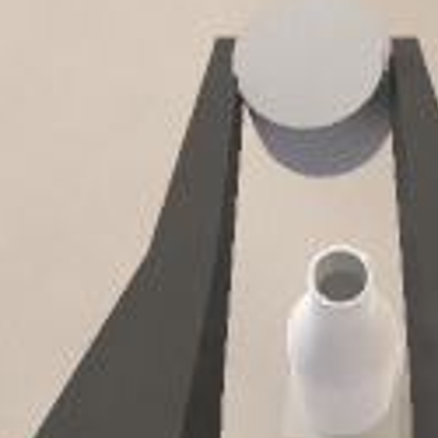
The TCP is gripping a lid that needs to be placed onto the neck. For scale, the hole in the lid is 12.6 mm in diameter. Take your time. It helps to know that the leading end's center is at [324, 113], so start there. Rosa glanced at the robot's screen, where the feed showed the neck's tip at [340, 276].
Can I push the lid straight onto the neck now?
No. Tilt the lid's back end 5° to the right, pivoting on its leading end. Shift the lid 1.2 mm to the right and 5.0 mm further from the camera. Then slide it straight on.
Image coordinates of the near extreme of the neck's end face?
[341, 308]
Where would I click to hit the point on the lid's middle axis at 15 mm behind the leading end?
[308, 58]
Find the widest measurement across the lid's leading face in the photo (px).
139 px
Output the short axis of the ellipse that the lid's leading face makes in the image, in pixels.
127 px
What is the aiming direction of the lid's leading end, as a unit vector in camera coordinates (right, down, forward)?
[0.11, 0.39, 0.92]
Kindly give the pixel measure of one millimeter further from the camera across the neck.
5.7
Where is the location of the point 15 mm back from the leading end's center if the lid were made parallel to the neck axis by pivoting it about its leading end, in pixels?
[321, 55]
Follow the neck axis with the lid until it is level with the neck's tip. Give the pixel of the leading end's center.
[334, 305]
